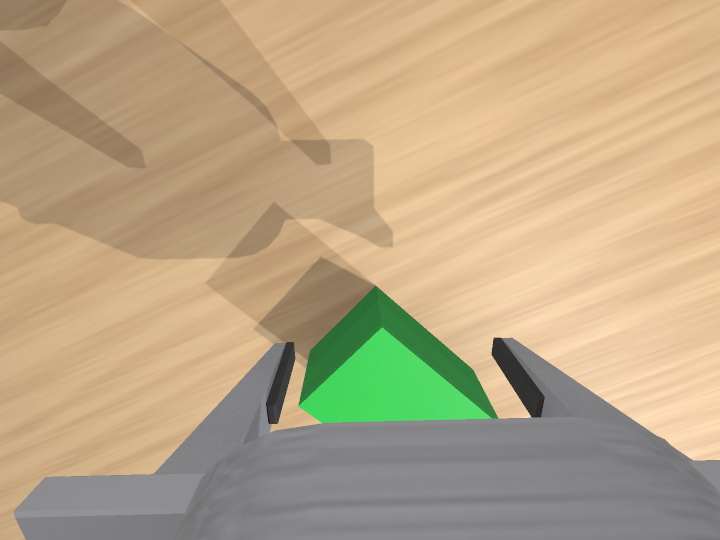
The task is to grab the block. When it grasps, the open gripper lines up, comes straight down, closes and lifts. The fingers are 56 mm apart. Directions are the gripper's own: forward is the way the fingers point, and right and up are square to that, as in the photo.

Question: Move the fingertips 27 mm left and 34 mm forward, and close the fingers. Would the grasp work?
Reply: No.

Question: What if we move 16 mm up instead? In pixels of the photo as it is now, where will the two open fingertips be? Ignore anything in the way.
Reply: (290, 299) and (498, 295)

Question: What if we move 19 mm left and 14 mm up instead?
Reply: (220, 305) and (428, 301)
